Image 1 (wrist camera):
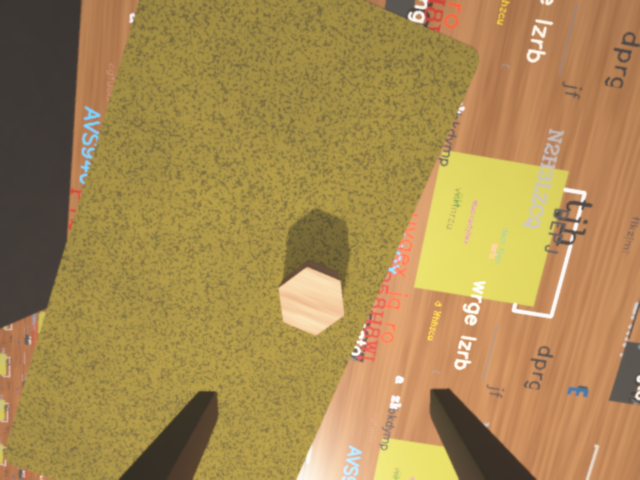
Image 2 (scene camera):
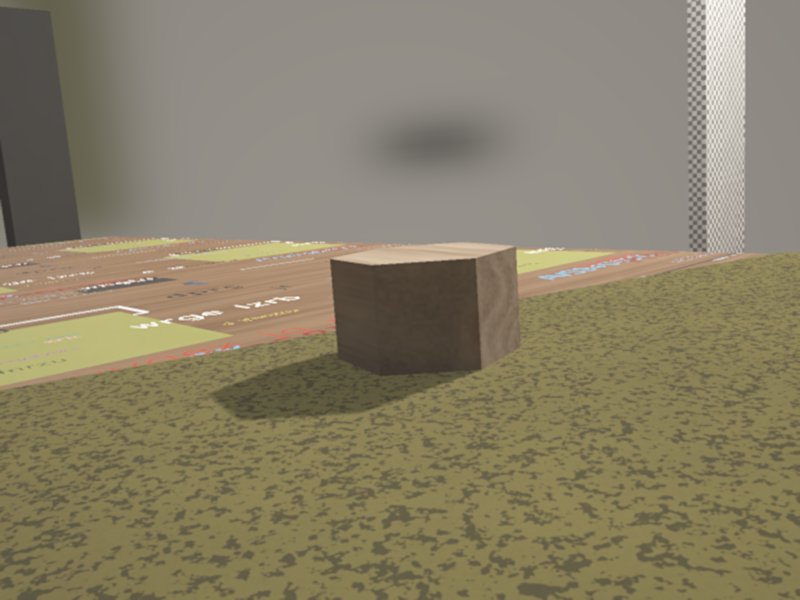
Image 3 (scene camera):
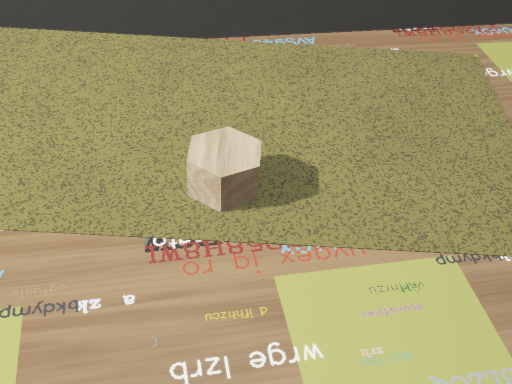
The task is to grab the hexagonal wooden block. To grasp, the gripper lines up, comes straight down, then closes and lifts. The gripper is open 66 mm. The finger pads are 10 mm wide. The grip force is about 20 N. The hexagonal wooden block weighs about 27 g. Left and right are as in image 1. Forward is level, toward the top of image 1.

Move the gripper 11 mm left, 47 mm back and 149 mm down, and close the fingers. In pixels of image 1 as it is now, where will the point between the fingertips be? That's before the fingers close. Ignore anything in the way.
[306, 340]

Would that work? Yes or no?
No
